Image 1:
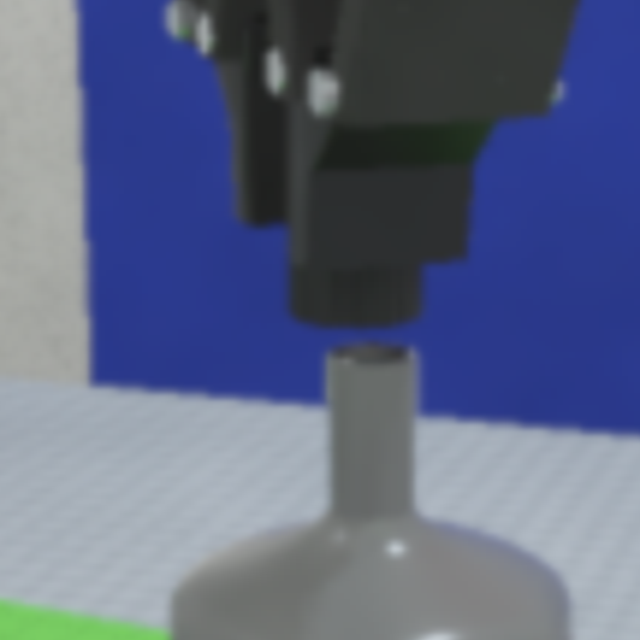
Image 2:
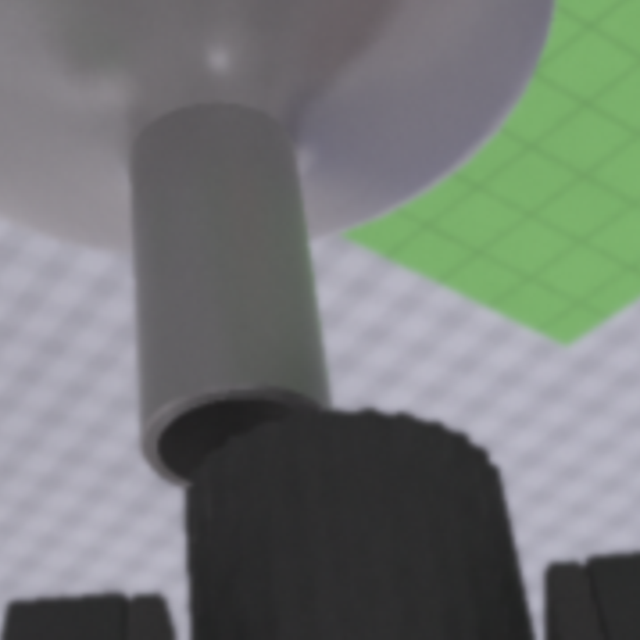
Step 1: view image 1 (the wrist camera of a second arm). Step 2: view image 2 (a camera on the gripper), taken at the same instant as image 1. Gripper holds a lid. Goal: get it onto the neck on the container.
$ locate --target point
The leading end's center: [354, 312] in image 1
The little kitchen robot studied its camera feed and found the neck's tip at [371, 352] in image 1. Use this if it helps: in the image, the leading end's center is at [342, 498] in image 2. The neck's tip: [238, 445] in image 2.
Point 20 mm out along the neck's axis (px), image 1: [372, 189]
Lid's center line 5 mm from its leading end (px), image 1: [355, 273]
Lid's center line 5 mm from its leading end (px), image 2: [354, 595]
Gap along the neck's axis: 3.8 mm
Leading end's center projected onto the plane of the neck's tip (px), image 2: [332, 431]
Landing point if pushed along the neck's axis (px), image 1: [354, 342]
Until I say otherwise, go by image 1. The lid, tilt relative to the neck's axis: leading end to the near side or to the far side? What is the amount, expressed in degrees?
1° to the far side
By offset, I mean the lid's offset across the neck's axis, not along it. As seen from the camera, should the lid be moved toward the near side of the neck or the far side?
near
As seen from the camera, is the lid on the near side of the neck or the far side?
far
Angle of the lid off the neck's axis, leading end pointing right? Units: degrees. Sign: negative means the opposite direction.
0
